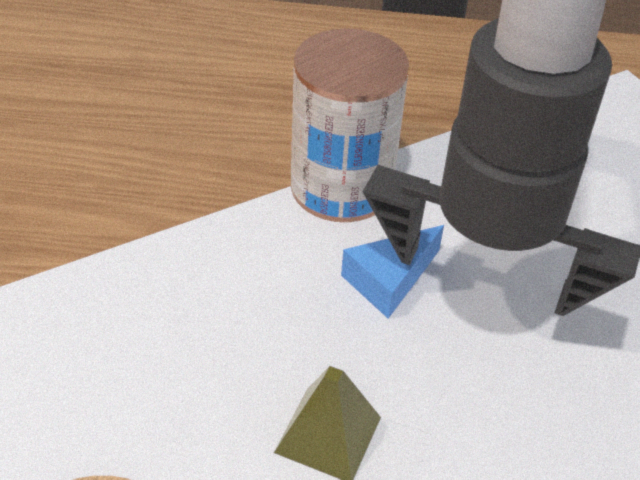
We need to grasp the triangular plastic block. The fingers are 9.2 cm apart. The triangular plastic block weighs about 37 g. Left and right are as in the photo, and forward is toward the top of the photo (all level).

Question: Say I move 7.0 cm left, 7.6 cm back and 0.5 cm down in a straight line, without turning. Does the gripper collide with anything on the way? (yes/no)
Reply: no
